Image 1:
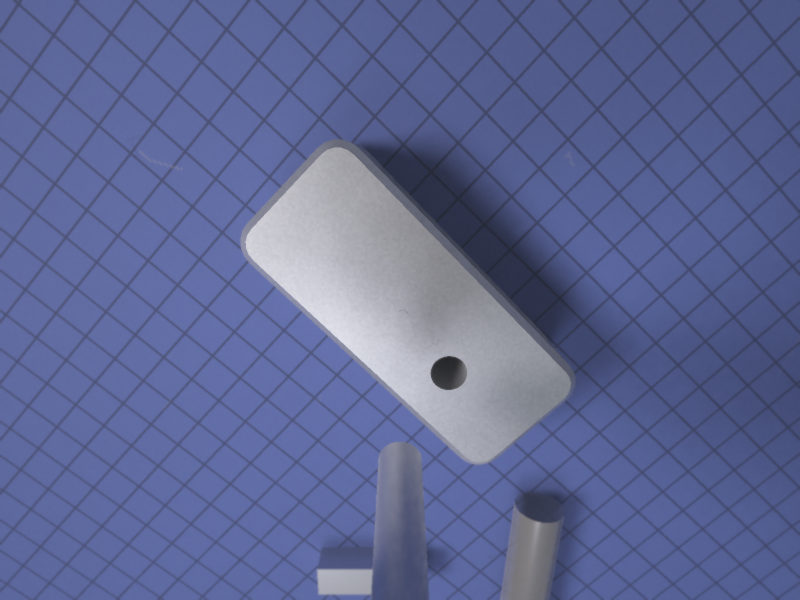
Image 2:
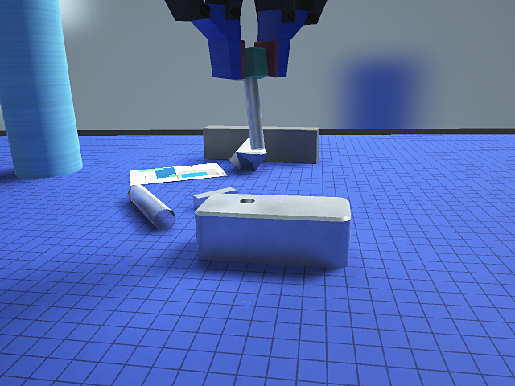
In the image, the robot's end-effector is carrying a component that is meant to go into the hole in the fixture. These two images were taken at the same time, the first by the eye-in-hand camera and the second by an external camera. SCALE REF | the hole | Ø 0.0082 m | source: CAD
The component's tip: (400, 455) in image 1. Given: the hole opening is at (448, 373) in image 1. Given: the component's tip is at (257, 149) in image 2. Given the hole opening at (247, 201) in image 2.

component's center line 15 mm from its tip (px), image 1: (400, 523)
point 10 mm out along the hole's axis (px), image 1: (453, 393)
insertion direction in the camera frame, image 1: [0.00, -0.26, 0.96]
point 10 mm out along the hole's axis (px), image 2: (246, 183)
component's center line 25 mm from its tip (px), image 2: (252, 102)
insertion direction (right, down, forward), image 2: [0.03, 0.95, 0.30]
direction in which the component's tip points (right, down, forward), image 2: [0.11, 0.98, 0.18]
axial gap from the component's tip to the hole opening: 25.7 mm
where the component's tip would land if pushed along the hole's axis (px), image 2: (259, 195)
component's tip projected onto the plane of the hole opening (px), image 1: (399, 392)
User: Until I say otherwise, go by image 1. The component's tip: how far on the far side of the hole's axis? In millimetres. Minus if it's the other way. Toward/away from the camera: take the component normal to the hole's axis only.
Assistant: +3.3
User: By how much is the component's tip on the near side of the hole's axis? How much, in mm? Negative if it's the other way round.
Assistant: -3.3
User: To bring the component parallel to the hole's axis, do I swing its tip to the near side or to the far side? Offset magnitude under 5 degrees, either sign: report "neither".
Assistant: far side
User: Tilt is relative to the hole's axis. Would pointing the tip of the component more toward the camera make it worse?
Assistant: Yes
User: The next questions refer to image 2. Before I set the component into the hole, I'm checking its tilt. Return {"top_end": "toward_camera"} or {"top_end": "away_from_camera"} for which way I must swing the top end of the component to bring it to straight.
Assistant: {"top_end": "toward_camera"}
